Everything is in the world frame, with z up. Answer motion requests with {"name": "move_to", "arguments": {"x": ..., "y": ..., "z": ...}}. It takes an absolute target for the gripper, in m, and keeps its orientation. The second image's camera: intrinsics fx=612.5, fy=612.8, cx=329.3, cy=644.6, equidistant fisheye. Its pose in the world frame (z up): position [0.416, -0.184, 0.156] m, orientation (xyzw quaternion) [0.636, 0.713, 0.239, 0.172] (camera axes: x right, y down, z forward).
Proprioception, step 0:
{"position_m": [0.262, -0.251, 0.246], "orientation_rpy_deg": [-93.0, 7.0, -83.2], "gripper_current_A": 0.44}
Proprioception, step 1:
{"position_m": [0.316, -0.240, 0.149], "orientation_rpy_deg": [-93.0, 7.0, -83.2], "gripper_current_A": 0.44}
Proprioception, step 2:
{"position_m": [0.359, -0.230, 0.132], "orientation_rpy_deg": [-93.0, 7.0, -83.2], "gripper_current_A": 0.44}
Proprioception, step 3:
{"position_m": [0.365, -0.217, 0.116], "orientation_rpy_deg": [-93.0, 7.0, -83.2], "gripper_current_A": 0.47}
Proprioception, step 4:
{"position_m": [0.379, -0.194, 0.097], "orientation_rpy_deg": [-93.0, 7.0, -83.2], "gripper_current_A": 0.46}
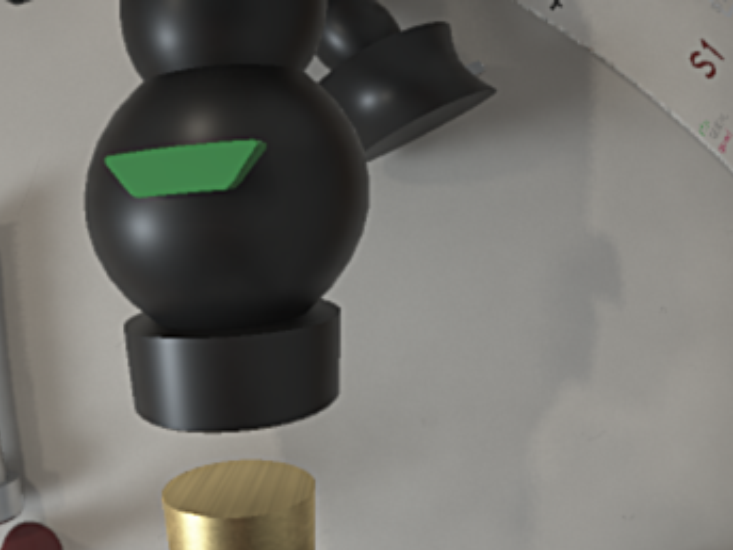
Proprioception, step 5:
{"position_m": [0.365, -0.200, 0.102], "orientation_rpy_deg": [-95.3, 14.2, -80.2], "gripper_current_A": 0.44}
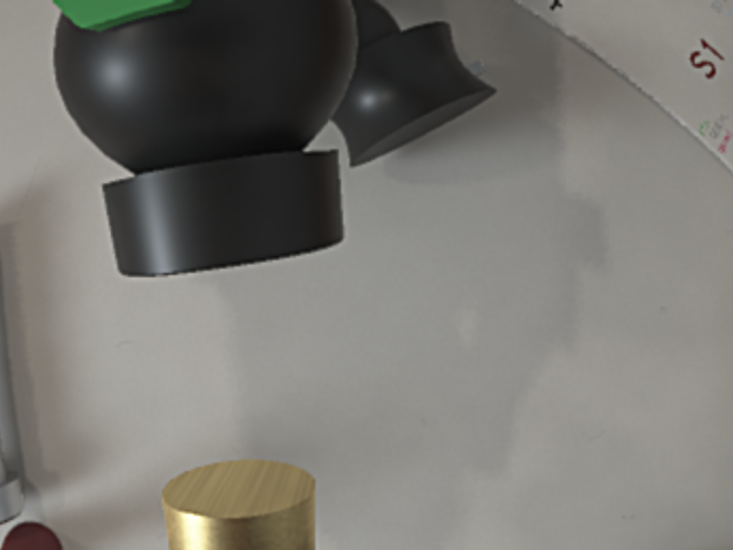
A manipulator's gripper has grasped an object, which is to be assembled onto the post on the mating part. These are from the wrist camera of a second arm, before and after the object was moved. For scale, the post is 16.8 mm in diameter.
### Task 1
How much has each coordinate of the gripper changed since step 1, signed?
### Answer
[0.049, 0.040, -0.047]
